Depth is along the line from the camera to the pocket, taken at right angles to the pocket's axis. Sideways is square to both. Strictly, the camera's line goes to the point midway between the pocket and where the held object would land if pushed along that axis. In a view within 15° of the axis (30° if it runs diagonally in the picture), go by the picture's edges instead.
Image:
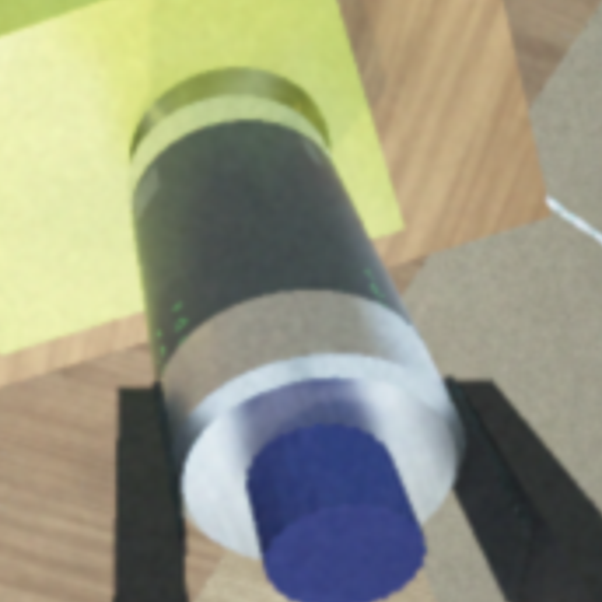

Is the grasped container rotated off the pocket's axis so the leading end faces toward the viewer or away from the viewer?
toward
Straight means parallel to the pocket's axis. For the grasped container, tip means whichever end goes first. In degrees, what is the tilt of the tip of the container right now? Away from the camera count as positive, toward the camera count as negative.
-2°
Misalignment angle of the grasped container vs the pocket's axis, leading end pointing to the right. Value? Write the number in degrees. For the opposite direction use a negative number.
1
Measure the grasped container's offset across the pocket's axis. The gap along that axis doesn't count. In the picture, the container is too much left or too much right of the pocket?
Too much left
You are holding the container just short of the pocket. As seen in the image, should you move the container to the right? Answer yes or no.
Yes
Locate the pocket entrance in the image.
[229, 156]
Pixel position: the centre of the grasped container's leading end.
[226, 176]
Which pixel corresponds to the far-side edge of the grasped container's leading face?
[250, 244]
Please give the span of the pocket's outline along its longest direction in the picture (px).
202
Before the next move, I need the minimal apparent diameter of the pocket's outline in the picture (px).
169
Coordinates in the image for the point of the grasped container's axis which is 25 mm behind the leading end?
[251, 258]
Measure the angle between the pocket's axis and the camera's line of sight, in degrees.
35
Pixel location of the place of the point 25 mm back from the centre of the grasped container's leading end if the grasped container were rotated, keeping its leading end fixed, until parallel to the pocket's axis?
[252, 253]
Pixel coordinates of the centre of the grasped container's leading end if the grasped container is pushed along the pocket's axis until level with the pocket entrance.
[219, 154]
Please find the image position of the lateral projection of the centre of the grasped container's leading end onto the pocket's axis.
[237, 178]
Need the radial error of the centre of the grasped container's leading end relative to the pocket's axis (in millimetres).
2.4
